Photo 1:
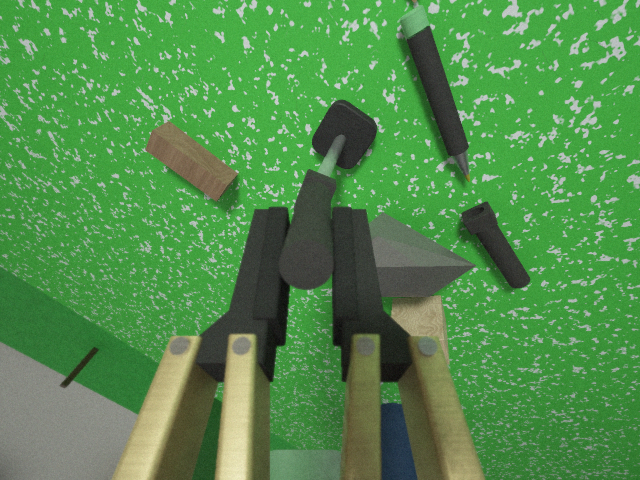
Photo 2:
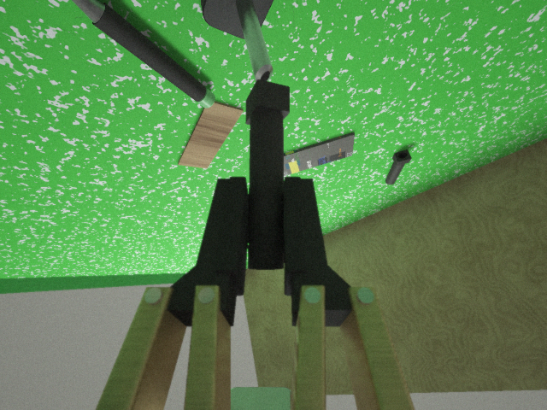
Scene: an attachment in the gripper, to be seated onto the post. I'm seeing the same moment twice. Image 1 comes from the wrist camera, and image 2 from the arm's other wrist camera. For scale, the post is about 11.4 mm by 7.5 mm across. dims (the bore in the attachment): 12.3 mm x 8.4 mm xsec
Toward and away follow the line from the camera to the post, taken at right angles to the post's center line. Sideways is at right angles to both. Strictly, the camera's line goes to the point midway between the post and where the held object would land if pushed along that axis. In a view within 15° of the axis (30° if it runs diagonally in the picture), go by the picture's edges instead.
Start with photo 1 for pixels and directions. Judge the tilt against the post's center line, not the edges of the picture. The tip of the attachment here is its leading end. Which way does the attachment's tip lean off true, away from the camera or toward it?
Away
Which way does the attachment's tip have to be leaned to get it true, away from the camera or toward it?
Toward
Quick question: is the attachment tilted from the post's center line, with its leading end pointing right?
No
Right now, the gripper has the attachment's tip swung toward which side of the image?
Left
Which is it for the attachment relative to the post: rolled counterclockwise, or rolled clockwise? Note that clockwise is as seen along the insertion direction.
Counterclockwise
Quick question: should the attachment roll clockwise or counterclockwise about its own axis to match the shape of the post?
Clockwise
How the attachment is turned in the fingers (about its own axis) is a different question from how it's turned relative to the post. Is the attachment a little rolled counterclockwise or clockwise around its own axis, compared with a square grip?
Clockwise
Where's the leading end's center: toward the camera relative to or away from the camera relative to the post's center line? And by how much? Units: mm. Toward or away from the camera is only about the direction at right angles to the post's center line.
Toward, 1.6 mm
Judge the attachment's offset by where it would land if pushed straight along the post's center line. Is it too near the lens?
Yes
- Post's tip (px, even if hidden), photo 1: (318, 185)
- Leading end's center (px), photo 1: (315, 191)
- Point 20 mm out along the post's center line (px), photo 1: (307, 206)
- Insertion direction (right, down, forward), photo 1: [0.22, -0.63, 0.75]
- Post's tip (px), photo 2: (264, 77)
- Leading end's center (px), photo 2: (266, 93)
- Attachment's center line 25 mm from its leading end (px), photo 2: (266, 146)
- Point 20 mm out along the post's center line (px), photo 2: (274, 110)
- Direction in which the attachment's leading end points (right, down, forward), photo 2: [0.00, -0.99, 0.13]
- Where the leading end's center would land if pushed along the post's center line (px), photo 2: (263, 80)
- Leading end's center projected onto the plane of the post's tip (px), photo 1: (319, 183)
